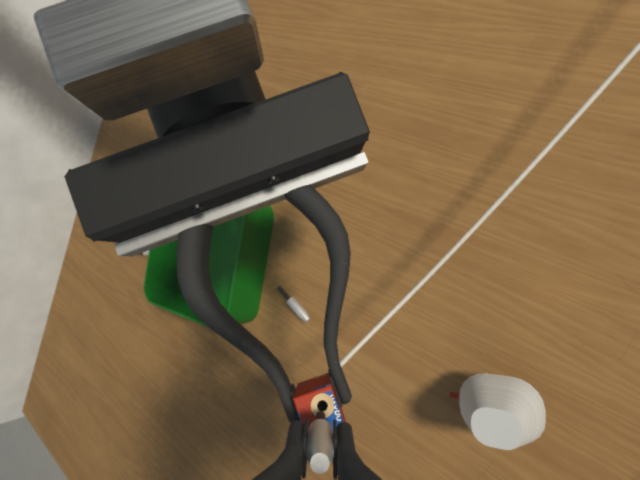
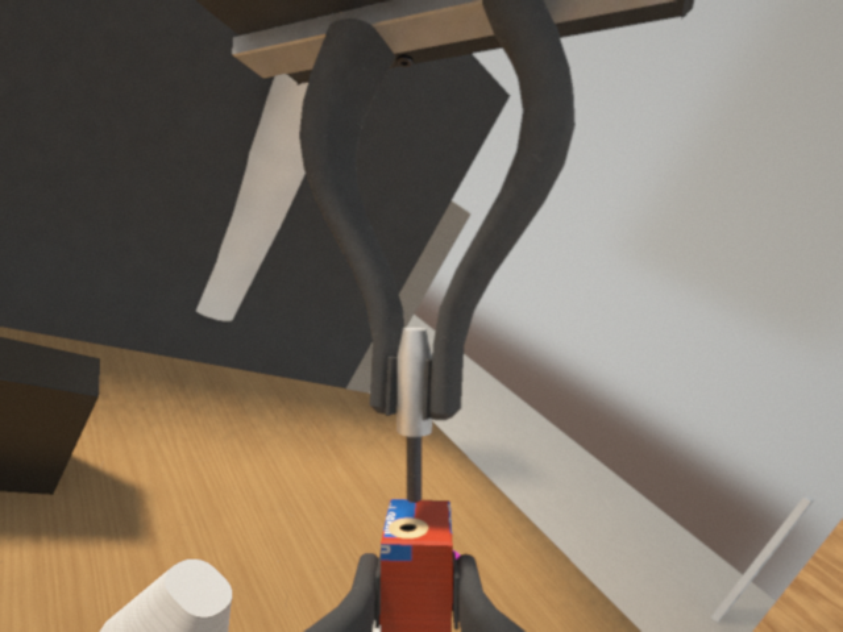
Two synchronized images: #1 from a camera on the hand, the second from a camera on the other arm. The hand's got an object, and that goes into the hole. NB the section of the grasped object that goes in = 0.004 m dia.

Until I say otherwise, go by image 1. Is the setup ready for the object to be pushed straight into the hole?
Not yet. Shift the object 0.7 mm right and 2.2 mm closer to the camera. Then guide it straight in.
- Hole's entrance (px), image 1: (322, 405)
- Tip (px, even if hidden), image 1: (320, 415)
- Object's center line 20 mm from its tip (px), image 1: (320, 433)
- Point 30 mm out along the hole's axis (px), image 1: (322, 430)
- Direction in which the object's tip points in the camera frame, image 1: [0.01, 0.15, 0.99]
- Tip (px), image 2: (414, 500)
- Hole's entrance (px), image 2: (408, 527)
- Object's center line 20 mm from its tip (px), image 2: (414, 423)
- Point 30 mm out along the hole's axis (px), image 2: (408, 410)
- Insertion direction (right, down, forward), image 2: [-0.01, 1.00, 0.07]
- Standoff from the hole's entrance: 6.2 mm
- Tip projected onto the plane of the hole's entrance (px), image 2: (413, 524)
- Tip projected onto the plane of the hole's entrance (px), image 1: (320, 411)
